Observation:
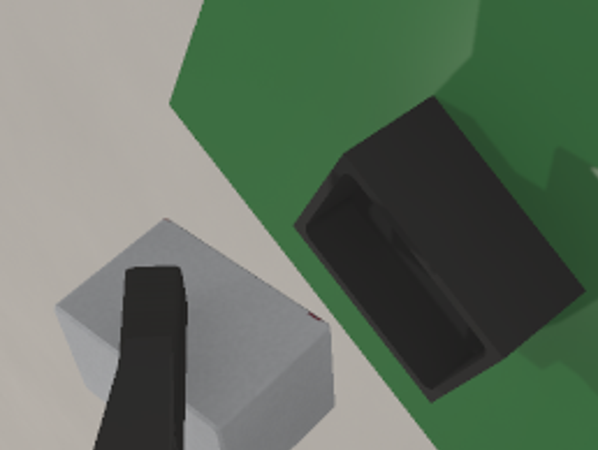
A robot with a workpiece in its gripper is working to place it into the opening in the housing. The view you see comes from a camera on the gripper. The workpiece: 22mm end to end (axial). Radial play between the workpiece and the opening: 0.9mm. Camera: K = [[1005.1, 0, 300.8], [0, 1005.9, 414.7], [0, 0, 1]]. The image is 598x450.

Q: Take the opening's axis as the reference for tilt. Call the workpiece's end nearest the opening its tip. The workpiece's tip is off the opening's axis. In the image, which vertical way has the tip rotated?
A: Up
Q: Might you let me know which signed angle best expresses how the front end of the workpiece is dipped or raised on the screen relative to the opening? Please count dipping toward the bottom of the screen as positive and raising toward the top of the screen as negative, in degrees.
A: -6°
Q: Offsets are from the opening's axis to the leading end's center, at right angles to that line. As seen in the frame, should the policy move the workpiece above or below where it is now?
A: Below
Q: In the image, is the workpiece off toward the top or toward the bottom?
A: Top
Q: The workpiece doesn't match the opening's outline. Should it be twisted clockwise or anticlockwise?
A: clockwise
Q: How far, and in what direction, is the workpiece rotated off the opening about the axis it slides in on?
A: 28 degrees counterclockwise
